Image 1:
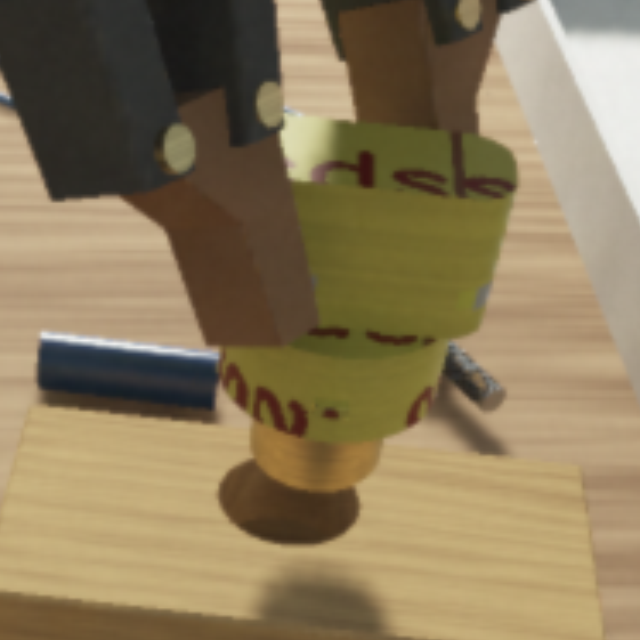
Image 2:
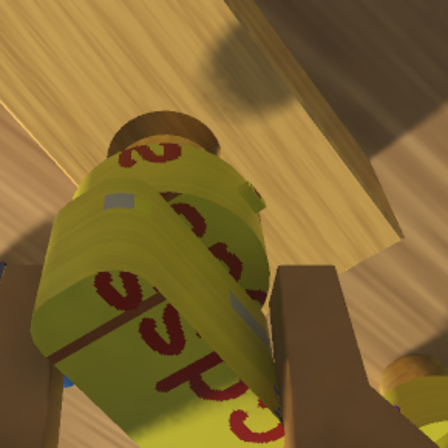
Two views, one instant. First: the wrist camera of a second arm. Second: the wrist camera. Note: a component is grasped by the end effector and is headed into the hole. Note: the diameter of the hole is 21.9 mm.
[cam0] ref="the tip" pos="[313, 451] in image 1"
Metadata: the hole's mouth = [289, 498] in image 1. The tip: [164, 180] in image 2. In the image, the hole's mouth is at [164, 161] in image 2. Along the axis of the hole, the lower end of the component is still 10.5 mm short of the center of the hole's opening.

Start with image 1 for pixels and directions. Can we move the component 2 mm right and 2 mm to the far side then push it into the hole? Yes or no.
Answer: No. That move goes the wrong way. Move the component 2 mm left and 2 mm to the far side. Then push it straight in.
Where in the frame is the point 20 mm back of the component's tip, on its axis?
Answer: [334, 330]
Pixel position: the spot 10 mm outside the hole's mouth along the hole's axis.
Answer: [297, 445]
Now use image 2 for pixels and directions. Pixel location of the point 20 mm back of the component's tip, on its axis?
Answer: [164, 255]
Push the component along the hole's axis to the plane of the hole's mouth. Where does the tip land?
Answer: [164, 148]
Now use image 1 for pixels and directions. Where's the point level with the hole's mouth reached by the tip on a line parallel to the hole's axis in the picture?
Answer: [303, 508]
